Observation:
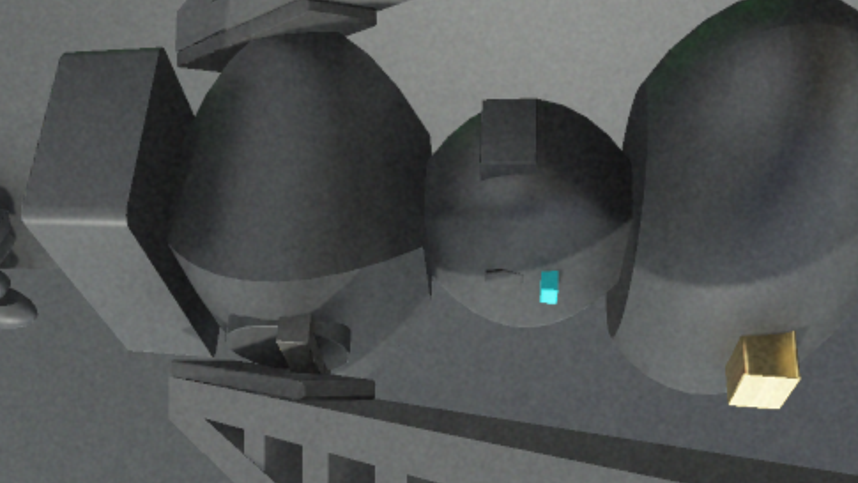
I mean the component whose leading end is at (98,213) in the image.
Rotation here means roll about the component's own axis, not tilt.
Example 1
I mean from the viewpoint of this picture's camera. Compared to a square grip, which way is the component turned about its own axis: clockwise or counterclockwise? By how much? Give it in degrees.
24 degrees clockwise

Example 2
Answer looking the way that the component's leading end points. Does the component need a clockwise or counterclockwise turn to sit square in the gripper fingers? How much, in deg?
24 degrees counterclockwise

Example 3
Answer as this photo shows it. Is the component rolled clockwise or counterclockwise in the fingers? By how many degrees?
24 degrees clockwise

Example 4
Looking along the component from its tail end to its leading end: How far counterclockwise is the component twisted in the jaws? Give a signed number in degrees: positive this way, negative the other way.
-24
